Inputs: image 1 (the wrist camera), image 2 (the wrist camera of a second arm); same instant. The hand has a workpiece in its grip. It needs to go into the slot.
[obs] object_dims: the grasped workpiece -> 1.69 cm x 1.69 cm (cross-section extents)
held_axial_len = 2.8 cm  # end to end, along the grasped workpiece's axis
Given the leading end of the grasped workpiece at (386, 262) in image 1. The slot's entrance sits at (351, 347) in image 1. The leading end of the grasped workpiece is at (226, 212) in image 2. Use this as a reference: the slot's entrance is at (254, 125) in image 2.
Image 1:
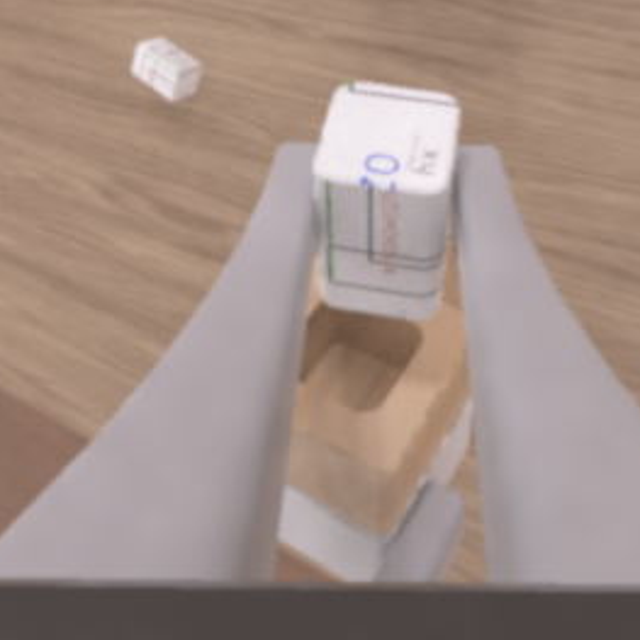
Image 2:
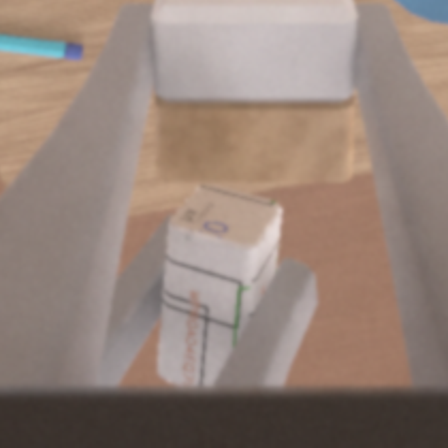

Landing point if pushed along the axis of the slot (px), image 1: (383, 354)
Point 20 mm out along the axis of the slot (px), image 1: (352, 248)
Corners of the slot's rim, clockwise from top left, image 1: (333, 285), (430, 330), (372, 420), (268, 366)

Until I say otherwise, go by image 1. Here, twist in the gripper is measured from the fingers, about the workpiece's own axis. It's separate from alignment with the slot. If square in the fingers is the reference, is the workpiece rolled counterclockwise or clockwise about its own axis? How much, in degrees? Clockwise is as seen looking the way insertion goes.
Clockwise, 9 degrees
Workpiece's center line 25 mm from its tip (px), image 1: (388, 146)
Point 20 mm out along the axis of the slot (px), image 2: (254, 224)

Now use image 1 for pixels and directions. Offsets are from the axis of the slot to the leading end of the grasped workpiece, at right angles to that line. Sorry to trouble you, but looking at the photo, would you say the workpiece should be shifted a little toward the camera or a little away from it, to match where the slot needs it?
away

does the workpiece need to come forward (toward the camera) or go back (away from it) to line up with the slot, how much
back, 1.2 mm
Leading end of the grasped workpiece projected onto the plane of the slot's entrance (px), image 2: (225, 120)

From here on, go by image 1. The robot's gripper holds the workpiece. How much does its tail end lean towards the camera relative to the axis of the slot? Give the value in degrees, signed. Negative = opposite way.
+11

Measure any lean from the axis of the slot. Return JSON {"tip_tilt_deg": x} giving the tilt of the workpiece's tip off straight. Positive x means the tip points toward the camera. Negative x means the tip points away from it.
{"tip_tilt_deg": -11}

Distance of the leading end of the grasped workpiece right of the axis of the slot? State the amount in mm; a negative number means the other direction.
+5.0
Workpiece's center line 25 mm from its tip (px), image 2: (215, 346)

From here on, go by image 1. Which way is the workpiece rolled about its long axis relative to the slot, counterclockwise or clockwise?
Counterclockwise

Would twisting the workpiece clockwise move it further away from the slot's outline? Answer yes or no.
No

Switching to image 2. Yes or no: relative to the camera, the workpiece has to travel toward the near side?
Yes

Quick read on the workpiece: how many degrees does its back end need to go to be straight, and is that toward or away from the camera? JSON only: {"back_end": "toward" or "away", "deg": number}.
{"back_end": "away", "deg": 10}

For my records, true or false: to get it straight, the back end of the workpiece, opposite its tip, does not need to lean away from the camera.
False
